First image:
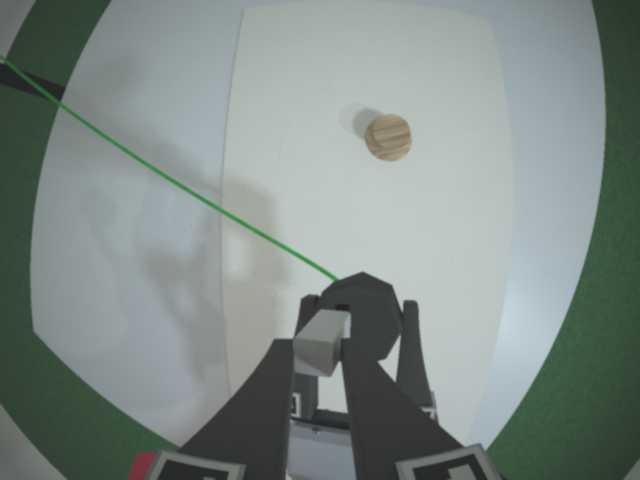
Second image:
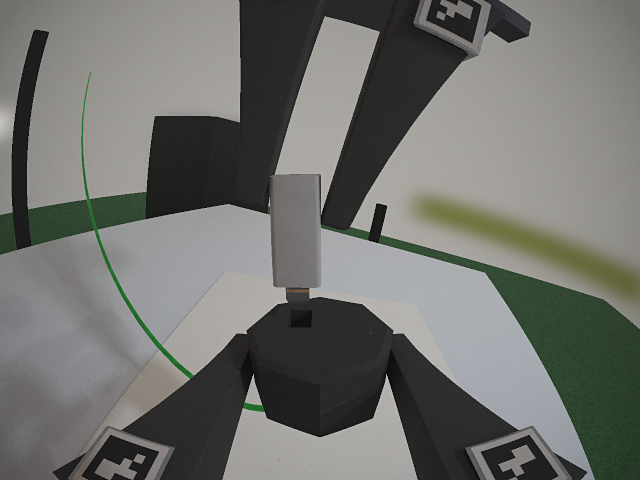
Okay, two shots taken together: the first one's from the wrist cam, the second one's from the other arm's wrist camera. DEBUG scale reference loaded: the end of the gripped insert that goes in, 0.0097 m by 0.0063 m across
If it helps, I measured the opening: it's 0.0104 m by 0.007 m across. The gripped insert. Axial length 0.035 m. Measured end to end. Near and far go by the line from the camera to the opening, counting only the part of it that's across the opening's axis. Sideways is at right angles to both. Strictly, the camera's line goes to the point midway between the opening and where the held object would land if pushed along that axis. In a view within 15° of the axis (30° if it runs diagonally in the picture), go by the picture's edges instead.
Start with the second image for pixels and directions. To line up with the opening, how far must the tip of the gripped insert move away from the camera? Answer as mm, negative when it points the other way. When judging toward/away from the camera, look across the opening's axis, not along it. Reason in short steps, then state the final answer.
The second image: tip at (299, 297), opening at (300, 318)
The first image: tip at (337, 320), opening at (341, 315)
Let g be the gap along the axis, d the offset away from the second image's camera, and s the offset to the right in the second image
s ≈ -0.1 mm
In the second image it looks 5.9 mm out along the axis: 0.85 g + 0.52 d = 5.9
In the first image it looks 2.7 mm out along the axis: 0.38 g - 0.77 d - 0.52 s = 2.7
Solving: g = 6.9 mm, d = 0.0 mm
Final answer: 0.0
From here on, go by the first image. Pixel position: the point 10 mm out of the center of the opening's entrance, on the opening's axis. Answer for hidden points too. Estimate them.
(336, 323)
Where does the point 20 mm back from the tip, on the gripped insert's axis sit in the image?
(325, 339)
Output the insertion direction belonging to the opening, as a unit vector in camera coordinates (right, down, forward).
[0.28, -0.06, 0.96]
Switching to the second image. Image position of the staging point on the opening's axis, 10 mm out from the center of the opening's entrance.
(299, 288)
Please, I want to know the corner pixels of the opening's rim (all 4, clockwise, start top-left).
(290, 309), (312, 309), (311, 327), (287, 327)
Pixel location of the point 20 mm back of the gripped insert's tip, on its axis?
(297, 230)
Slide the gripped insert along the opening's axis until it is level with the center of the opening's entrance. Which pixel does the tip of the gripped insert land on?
(299, 318)
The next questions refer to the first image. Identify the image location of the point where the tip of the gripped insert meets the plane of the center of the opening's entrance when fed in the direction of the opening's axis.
(341, 315)
